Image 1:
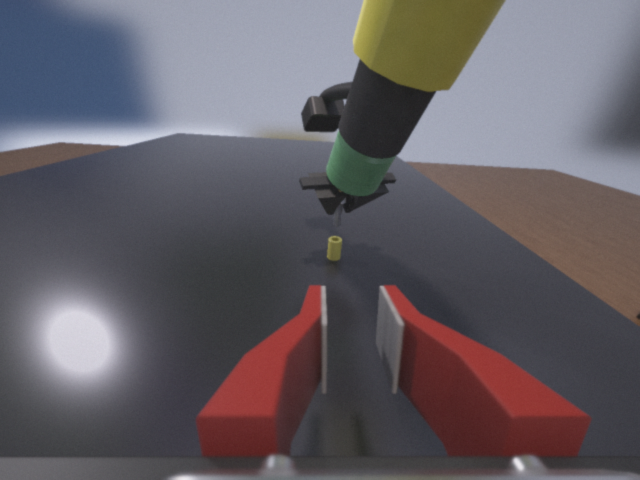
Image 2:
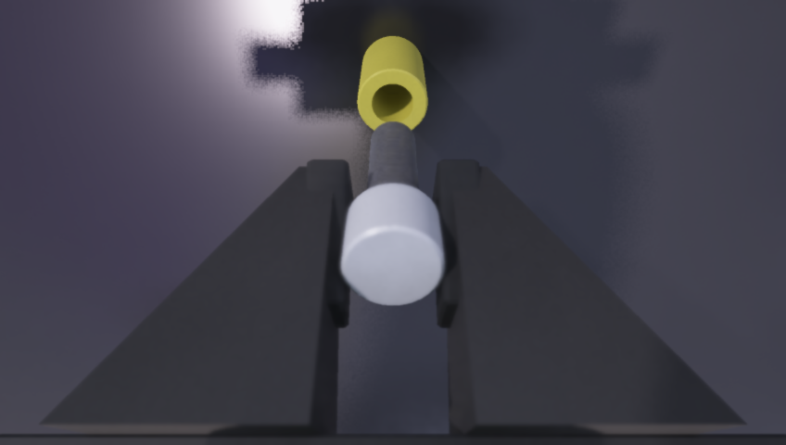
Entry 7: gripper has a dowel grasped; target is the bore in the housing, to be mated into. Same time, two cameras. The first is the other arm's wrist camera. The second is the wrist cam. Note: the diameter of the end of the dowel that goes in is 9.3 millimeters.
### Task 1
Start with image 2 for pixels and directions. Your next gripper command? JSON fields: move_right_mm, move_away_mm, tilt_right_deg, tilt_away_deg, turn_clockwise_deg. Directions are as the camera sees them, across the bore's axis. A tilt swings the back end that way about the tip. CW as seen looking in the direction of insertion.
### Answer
{"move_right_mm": -0.1, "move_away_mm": 0.1, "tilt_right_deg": 0, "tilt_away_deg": 0, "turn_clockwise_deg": 0}
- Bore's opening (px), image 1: (335, 239)
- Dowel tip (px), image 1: (336, 224)
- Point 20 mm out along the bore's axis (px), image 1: (336, 224)
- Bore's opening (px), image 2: (392, 103)
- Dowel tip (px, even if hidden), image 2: (393, 140)
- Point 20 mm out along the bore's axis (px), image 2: (392, 141)
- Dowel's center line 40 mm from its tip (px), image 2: (393, 262)
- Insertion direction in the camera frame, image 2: [0.00, -0.58, 0.82]
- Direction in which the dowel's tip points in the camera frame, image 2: [0.00, -0.58, 0.82]
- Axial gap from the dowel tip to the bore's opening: 19.6 mm
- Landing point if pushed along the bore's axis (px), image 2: (393, 103)
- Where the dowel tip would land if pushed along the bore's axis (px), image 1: (335, 239)
